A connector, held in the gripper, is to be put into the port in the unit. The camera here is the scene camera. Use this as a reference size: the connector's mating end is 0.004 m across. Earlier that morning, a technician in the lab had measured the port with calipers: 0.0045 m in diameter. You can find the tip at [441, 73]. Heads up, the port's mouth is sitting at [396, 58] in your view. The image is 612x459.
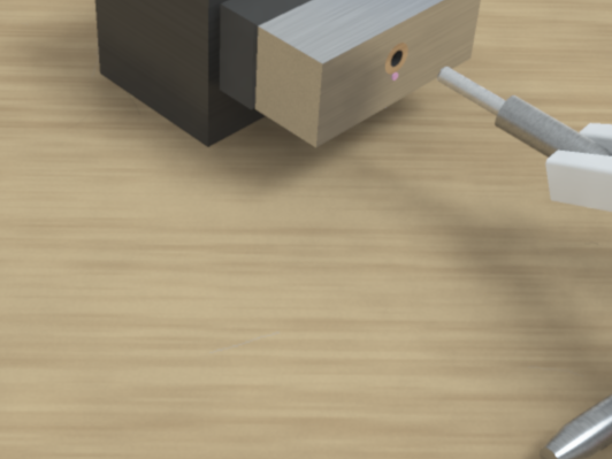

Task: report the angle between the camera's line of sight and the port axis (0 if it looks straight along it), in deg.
59
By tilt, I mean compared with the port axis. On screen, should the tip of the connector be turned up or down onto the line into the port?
down
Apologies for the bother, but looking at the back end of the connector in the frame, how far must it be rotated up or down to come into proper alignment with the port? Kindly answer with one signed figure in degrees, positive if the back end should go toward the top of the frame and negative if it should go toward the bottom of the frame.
+2°
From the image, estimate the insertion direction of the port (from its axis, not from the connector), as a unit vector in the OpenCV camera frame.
[-0.69, -0.49, 0.53]
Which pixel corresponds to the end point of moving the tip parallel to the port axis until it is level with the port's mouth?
[396, 48]
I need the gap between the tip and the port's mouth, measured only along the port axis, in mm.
13.7
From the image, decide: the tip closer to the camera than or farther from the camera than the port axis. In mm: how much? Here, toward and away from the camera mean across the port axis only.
2.1 mm closer
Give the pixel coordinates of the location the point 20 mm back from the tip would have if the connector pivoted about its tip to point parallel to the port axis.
[509, 110]
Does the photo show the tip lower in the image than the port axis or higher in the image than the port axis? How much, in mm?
2.0 mm higher
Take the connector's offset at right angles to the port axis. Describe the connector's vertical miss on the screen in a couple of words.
Too far up
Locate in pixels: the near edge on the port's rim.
[392, 56]
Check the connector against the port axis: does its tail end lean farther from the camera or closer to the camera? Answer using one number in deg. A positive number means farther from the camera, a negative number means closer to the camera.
8
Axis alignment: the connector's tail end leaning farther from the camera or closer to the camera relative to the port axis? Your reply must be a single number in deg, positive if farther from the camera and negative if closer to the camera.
8
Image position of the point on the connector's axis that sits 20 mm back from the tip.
[512, 115]
